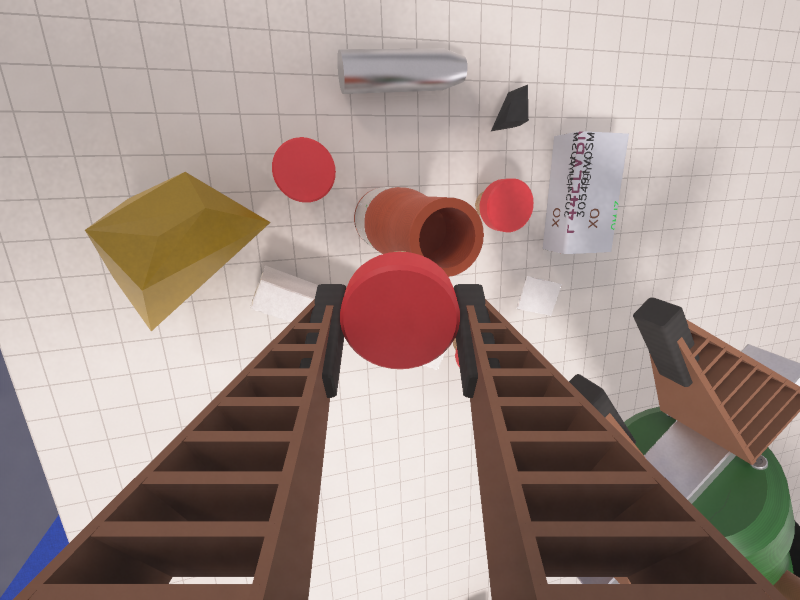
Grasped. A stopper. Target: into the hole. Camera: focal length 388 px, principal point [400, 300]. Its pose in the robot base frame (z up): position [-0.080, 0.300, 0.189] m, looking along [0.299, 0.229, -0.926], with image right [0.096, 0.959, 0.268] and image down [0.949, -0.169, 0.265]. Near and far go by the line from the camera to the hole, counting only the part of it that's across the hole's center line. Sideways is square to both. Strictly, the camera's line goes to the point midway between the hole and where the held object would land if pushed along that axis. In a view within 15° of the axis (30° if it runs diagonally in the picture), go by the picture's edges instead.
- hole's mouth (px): [447, 238]
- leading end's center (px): [400, 276]
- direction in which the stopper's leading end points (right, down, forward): [0.00, -0.45, 0.89]
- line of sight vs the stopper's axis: 23 degrees
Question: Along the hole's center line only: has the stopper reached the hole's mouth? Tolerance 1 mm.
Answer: no
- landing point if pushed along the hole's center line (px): [388, 267]
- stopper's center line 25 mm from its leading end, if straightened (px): [426, 296]
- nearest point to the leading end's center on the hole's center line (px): [465, 243]
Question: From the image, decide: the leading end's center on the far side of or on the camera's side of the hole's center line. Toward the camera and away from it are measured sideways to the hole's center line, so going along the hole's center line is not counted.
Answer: camera's side
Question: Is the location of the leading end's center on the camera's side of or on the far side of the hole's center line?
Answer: camera's side
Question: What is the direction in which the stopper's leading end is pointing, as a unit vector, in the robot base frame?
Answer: [-0.16, 0.28, -0.95]
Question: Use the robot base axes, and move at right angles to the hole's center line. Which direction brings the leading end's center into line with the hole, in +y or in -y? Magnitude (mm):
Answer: +y, 23.1 mm
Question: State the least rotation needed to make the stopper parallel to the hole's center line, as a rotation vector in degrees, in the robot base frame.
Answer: [-16, -9, 0]
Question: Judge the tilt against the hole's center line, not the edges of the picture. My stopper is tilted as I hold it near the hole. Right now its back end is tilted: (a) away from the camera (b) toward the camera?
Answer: b
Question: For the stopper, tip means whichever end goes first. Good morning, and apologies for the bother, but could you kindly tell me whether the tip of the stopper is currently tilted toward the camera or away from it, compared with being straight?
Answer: Away
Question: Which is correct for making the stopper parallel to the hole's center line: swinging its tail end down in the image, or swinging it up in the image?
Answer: up
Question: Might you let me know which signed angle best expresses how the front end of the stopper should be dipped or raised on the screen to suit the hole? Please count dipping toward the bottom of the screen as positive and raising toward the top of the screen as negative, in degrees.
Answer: +17°
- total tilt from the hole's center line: 19 degrees
